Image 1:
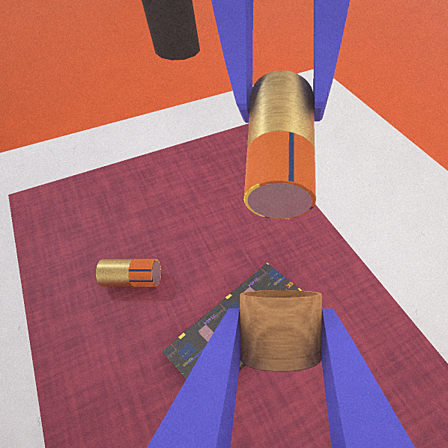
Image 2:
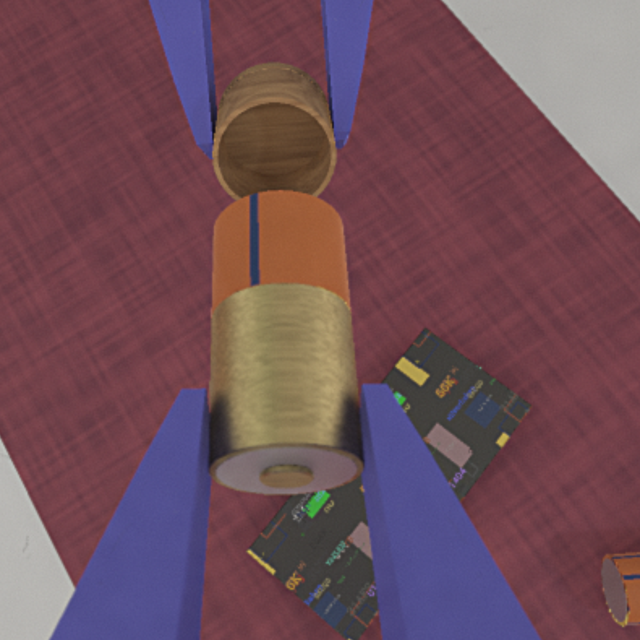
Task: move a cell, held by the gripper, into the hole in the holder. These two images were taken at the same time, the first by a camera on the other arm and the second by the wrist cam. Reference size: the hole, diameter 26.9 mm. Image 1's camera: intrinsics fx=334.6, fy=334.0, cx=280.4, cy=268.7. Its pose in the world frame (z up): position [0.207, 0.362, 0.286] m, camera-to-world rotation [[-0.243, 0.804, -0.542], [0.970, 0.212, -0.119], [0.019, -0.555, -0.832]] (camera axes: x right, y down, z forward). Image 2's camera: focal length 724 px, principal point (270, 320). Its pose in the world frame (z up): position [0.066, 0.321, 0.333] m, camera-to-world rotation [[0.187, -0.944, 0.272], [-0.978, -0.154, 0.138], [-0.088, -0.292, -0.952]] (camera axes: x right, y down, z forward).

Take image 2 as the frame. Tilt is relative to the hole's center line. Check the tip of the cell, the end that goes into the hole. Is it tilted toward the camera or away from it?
Toward the camera
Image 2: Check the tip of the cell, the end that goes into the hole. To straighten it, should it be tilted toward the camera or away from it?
Away from it
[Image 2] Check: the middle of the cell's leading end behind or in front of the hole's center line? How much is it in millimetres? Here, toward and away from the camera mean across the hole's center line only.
1 mm behind
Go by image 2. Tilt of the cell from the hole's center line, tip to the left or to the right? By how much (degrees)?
0°
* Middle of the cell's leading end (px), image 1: (279, 202)
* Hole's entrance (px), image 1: (280, 293)
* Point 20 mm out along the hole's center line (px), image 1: (280, 238)
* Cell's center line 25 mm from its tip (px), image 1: (281, 146)
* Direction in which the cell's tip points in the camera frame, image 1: [-0.02, 0.94, -0.35]
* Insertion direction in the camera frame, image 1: [0.00, 1.00, 0.02]
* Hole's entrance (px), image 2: (274, 157)
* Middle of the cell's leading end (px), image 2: (278, 231)
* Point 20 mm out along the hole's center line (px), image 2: (275, 198)
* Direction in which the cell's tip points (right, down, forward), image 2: [-0.02, -0.86, 0.51]
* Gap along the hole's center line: 33 mm
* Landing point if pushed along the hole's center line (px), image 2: (276, 159)
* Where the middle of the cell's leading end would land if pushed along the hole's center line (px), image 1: (279, 293)
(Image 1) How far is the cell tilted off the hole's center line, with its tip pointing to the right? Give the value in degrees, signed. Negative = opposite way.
-1
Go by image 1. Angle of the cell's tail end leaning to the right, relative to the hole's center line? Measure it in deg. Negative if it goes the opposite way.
1
